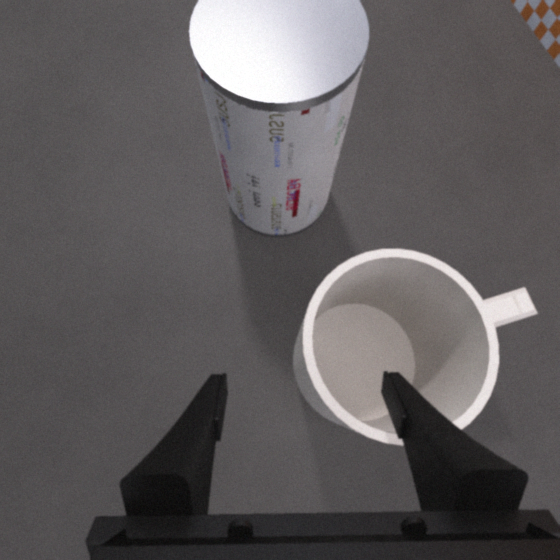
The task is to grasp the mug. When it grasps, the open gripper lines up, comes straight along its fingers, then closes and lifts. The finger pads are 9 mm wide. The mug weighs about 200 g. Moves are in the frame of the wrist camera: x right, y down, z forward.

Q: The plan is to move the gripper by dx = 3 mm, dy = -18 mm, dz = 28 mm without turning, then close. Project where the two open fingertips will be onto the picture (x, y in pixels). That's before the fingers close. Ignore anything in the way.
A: [243, 321] and [371, 320]

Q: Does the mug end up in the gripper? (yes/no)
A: yes
